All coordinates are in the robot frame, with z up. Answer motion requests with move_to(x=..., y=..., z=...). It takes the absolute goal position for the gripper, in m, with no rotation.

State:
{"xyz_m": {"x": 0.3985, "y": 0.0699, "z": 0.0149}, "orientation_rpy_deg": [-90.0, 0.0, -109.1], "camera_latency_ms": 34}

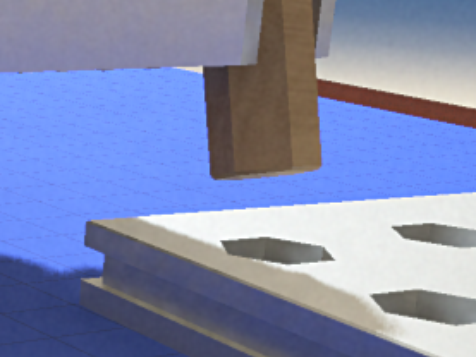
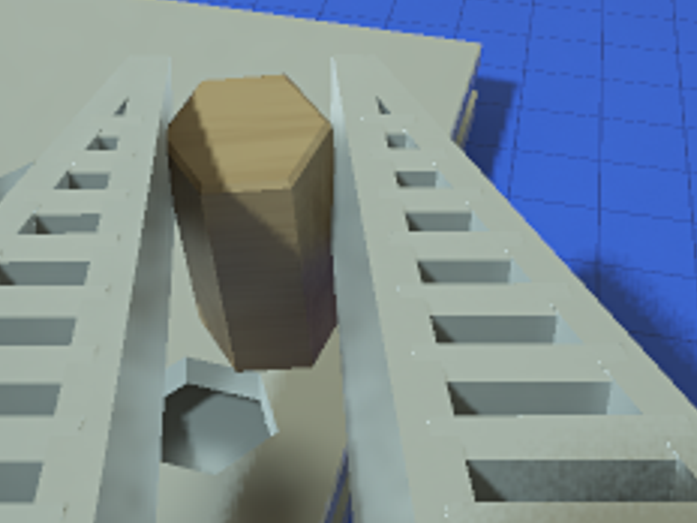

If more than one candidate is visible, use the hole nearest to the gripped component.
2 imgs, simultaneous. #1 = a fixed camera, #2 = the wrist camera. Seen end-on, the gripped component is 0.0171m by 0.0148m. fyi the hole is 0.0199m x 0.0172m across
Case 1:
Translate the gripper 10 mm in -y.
move_to(x=0.3985, y=0.0599, z=0.0149)
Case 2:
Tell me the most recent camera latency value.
34 ms
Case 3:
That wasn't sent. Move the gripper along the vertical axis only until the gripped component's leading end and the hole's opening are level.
move_to(x=0.3985, y=0.0699, z=0.0014)
